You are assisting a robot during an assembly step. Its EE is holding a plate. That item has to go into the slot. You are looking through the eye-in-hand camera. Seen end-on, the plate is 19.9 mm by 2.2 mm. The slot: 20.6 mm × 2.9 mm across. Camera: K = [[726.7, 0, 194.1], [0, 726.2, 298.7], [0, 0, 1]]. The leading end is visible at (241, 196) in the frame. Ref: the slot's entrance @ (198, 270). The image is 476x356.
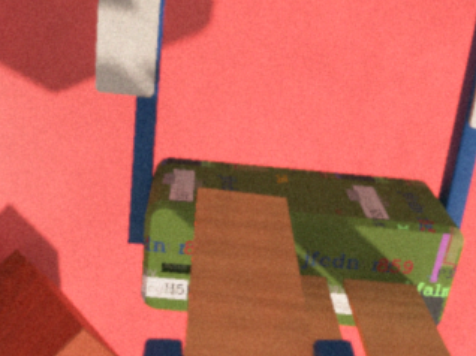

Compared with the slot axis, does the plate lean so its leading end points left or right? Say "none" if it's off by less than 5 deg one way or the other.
none

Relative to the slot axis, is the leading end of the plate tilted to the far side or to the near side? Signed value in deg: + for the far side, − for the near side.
-2

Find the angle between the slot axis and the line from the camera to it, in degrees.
27

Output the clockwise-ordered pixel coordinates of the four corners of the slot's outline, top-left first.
(161, 262), (236, 269), (235, 278), (161, 271)

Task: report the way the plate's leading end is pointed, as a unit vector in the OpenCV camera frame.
[0.04, -0.52, 0.85]

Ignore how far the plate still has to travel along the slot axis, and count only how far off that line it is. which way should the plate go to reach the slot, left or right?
left

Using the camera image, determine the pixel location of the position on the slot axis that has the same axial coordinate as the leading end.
(196, 315)

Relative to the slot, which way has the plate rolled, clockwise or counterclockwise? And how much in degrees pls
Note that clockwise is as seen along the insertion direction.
2 deg clockwise

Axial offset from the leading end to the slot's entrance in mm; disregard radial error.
24 mm

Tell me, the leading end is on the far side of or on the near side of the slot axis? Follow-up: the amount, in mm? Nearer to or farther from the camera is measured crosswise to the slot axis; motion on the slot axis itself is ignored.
31 mm to the near side

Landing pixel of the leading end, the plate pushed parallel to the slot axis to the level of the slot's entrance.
(238, 161)

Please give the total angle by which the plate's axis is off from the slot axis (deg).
2
